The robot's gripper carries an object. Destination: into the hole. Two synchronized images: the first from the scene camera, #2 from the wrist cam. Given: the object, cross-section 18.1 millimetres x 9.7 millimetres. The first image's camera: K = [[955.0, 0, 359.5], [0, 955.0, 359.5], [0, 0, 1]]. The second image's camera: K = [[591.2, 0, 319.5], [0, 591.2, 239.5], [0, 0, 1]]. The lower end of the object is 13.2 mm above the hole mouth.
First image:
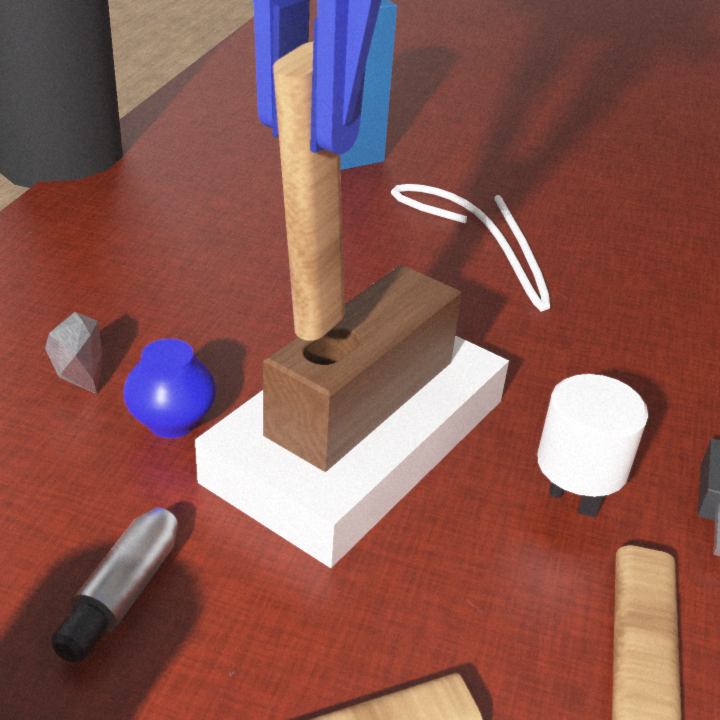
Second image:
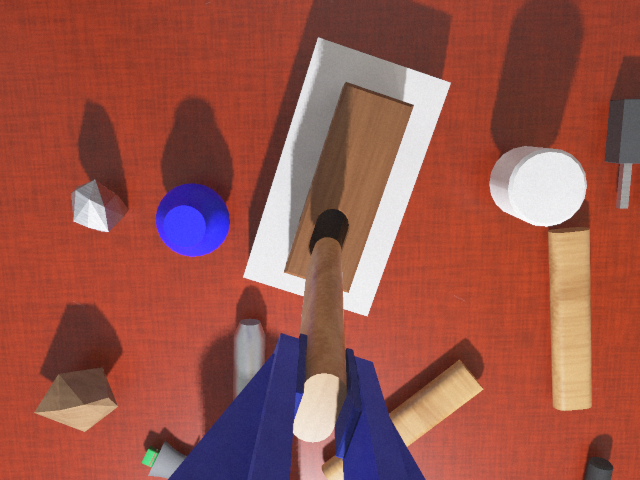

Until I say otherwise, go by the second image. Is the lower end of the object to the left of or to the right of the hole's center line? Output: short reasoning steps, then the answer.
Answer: Leading end at [323, 260], hole at [328, 236]
Gap along the axis ≈ 13.2 mm
Pushed straight in, it lands at [323, 253]
Its miss has a component of 5.3 px to the left
Scale that way ≈ 2.67 px/mm
Offset = 5.3 / 2.67 = 2.0 mm
Answer: left

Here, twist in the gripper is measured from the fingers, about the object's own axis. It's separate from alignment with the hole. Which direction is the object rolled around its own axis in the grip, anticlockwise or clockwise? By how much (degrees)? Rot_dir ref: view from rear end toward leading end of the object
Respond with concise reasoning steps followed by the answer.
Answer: Across its leading end, its midline runs from [310, 256] to [336, 264]
Square in the fingers, that would run from [310, 256] to [336, 264]
So it's rolled about 0°
Answer: 0°

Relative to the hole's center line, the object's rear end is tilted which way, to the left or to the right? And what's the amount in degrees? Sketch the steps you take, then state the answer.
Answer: Leading end at [323, 260]
50 mm back along its center line: [321, 329]
If it were straight, that would be at [324, 302]
The difference has a component of 3.6 px to the left
At about 3.68 px/mm, that's 3.6 / 3.68 = 1.0 mm
Its rear end leans asin(1.0 / 50) = 1° that way, so its leading end points to the right
Answer: 1° left

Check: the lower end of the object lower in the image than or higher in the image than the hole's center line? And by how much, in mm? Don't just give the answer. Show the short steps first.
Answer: Leading end at [323, 260], hole at [328, 236]
Gap along the axis ≈ 13.2 mm
Pushed straight in, it lands at [323, 253]
Its miss has a component of 17.0 px toward the bottom of the picture
Scale that way ≈ 2.62 px/mm
Offset = 17.0 / 2.62 = 6.5 mm
Answer: 6.5 mm lower

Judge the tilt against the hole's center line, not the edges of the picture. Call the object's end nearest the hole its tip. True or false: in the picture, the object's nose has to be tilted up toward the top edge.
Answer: False

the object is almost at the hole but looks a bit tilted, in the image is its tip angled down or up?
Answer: its tip is angled up.
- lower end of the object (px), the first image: [319, 321]
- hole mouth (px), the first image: [331, 345]
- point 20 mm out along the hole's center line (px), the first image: [334, 292]
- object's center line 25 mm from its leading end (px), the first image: [316, 257]
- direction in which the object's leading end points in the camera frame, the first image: [0.01, 0.69, 0.72]
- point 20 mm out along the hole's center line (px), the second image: [329, 246]
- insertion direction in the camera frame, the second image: [0.00, -0.19, 0.98]
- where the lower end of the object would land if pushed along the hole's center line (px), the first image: [318, 355]
